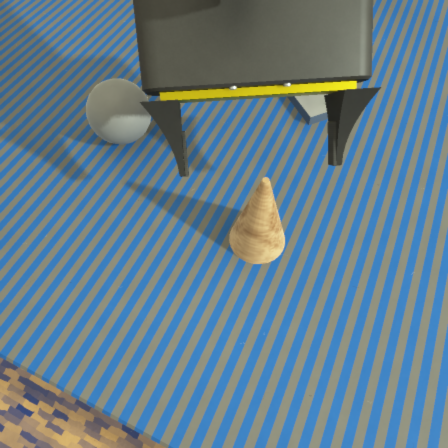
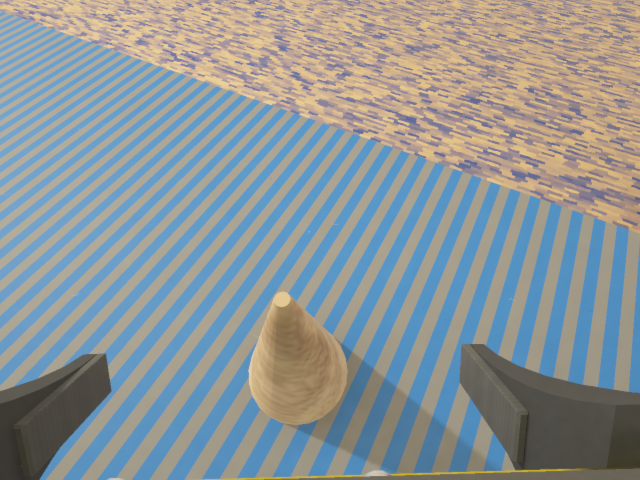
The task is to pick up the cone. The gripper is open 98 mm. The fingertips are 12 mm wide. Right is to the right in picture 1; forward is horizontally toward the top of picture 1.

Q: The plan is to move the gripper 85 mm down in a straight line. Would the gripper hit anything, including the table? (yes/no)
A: yes
